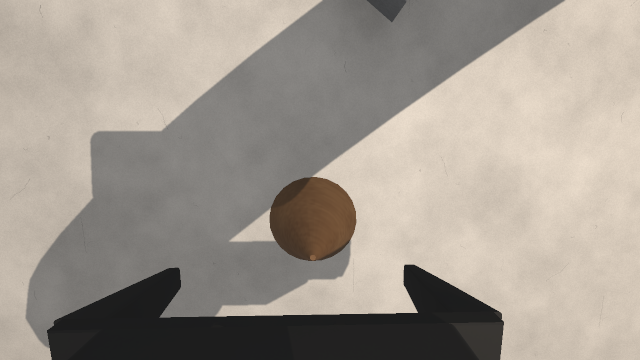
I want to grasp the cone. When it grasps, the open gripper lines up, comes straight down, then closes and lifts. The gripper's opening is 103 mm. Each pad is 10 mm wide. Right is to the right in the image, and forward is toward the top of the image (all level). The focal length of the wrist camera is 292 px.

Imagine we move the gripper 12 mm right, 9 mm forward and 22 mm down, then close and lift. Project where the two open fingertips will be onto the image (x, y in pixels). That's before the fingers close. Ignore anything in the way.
(221, 240) and (414, 238)

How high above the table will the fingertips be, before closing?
41 mm

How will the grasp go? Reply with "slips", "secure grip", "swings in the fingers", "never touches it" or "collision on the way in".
secure grip
